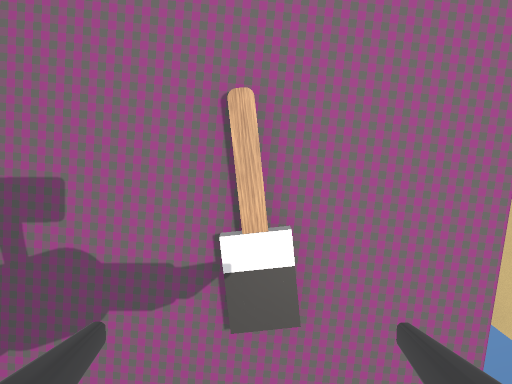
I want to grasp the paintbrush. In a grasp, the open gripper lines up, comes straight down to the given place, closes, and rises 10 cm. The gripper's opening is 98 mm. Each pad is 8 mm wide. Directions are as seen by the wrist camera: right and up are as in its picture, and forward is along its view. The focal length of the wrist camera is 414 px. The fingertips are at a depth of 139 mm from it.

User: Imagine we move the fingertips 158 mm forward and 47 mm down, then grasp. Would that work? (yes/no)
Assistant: yes

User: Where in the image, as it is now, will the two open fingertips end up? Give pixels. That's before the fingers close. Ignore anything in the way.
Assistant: (185, 323) and (322, 323)

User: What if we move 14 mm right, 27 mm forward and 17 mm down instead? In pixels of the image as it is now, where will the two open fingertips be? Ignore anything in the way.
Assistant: (165, 351) and (408, 351)

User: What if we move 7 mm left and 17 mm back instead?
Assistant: (59, 352) and (391, 353)
